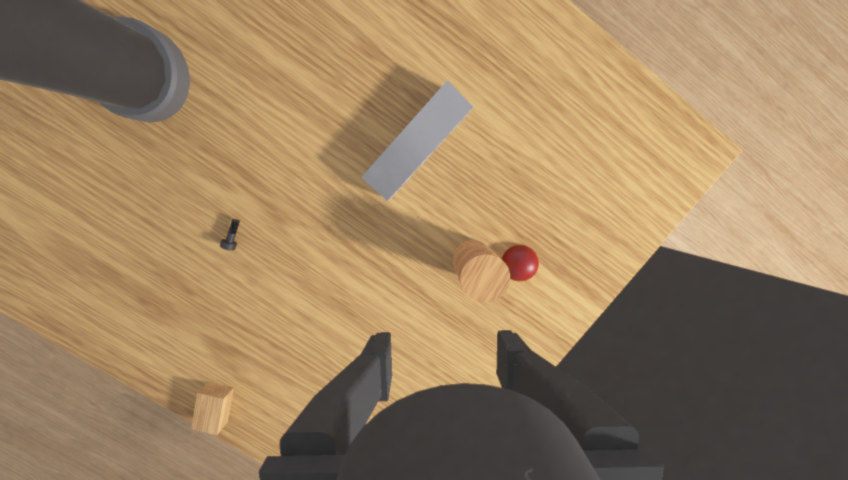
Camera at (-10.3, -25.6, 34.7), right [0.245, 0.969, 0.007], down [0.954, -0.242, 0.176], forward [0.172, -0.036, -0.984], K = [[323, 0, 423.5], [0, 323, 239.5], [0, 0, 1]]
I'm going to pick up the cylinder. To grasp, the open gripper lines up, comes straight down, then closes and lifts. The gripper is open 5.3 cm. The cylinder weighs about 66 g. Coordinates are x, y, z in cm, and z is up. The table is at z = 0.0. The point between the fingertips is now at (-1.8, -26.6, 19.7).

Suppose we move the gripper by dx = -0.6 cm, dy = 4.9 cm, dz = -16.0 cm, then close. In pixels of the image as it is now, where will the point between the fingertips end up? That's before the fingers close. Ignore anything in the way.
(479, 252)

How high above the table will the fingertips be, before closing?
3.7 cm

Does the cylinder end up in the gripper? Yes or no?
Yes

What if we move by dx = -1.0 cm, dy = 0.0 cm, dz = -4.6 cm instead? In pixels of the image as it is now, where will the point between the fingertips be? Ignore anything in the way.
(435, 301)

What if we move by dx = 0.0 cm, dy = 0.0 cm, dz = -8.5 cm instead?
(436, 295)

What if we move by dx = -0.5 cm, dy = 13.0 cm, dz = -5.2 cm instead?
(632, 258)

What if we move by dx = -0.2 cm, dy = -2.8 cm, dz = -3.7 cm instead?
(396, 329)

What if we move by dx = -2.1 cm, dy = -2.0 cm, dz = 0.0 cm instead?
(395, 324)

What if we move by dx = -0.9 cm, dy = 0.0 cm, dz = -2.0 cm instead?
(438, 321)
